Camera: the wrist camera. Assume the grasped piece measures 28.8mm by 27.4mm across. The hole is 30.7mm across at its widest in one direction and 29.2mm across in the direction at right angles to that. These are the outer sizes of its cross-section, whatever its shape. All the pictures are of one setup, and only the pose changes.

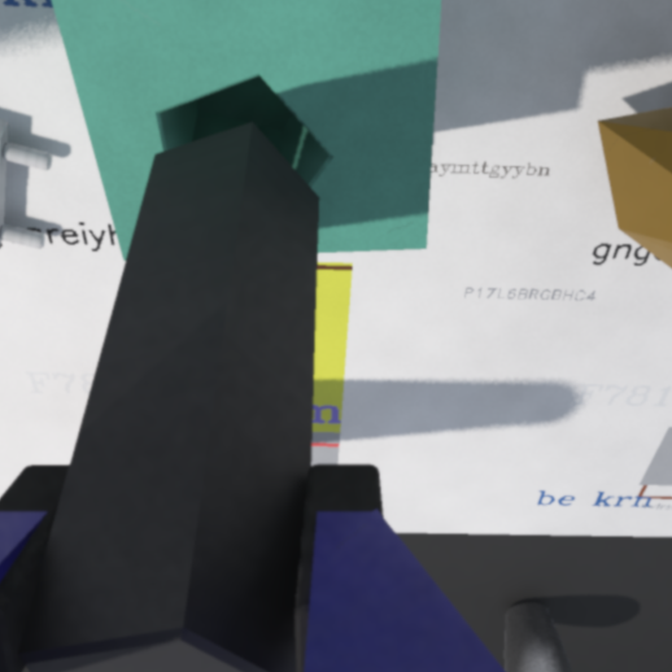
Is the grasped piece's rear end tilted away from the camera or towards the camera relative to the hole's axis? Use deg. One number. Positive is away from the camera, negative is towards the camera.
1.3
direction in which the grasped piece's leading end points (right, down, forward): [0.01, -0.75, 0.66]
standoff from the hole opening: 8 mm

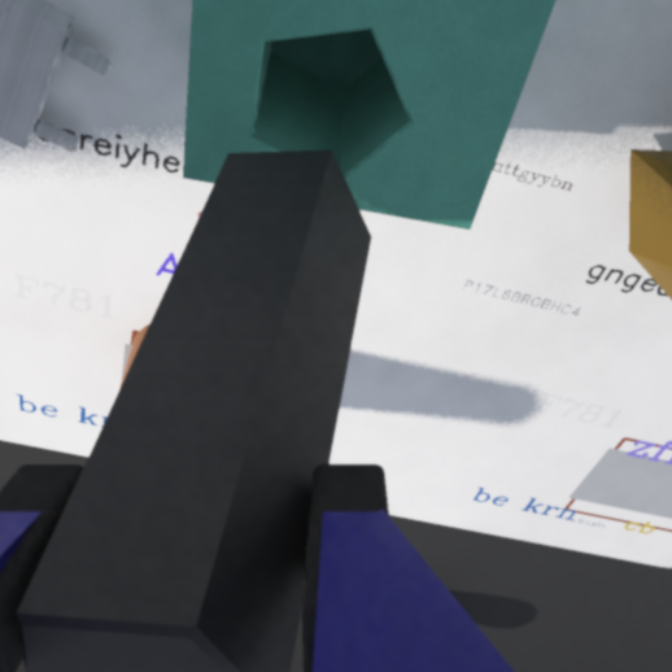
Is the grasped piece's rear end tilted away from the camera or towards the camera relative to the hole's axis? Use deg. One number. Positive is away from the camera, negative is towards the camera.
-1.5
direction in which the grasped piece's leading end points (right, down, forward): [0.14, -0.71, 0.69]
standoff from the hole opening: 22 mm

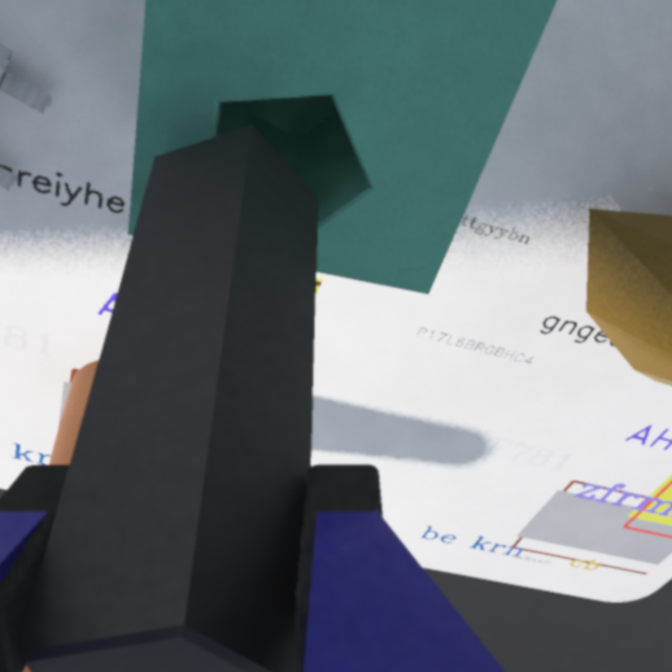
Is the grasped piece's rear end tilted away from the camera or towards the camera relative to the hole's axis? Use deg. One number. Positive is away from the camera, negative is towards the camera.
0.0
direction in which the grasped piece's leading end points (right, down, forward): [0.01, -0.75, 0.67]
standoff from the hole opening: 5 mm

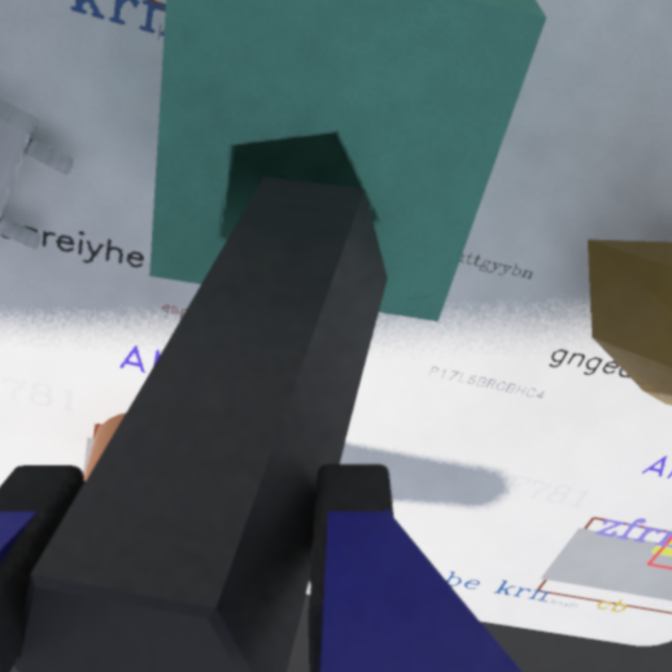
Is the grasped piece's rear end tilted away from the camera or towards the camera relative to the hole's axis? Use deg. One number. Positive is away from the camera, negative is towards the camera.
-2.2
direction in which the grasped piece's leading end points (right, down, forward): [0.19, -0.63, 0.75]
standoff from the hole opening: 9 mm

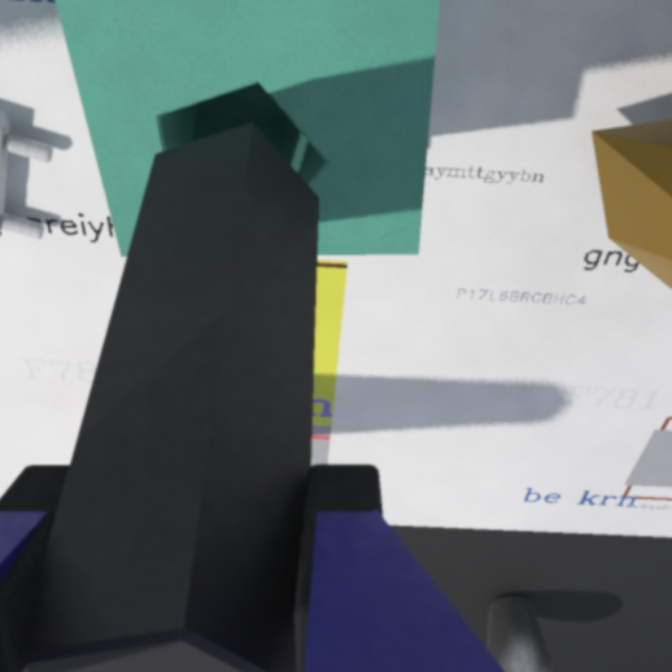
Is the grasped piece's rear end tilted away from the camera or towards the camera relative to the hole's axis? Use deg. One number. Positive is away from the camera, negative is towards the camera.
0.0
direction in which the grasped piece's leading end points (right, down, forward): [0.01, -0.75, 0.66]
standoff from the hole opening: 10 mm

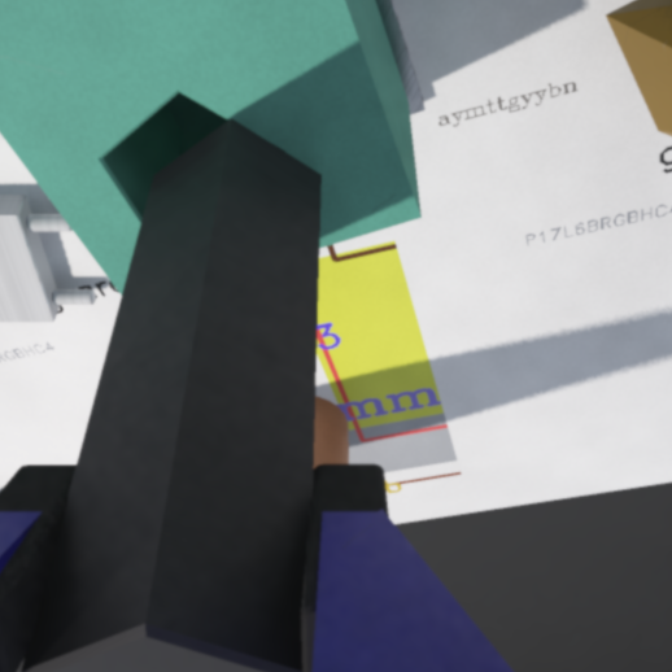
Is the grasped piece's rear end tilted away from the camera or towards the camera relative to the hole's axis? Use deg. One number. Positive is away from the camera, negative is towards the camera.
-0.5
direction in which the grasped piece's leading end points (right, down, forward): [0.01, -0.75, 0.66]
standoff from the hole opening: 0 mm

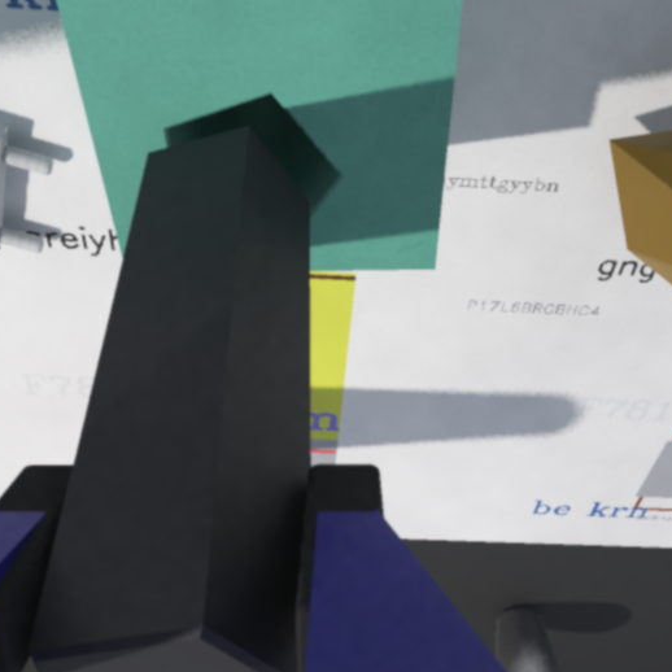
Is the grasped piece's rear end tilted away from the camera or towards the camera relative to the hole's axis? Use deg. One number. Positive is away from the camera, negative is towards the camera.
-0.4
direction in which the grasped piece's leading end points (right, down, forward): [-0.02, -0.75, 0.66]
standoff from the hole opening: 3 mm

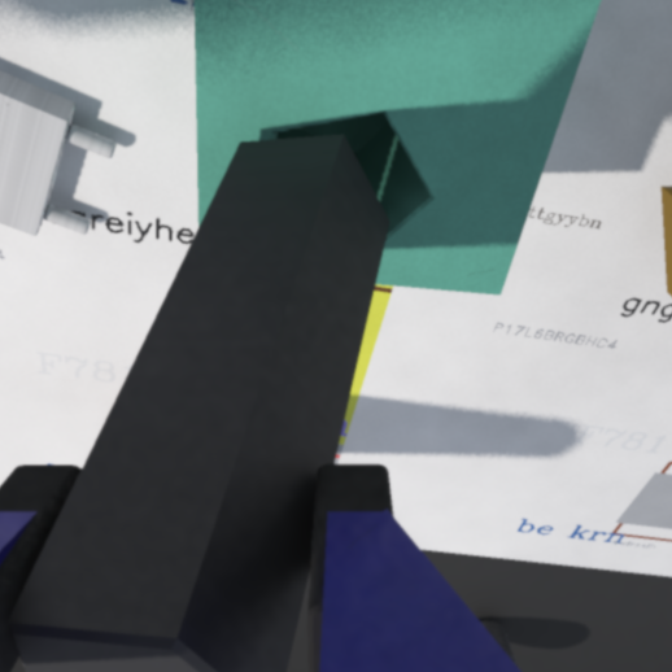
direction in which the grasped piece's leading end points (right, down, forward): [0.18, -0.74, 0.65]
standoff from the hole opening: 5 mm
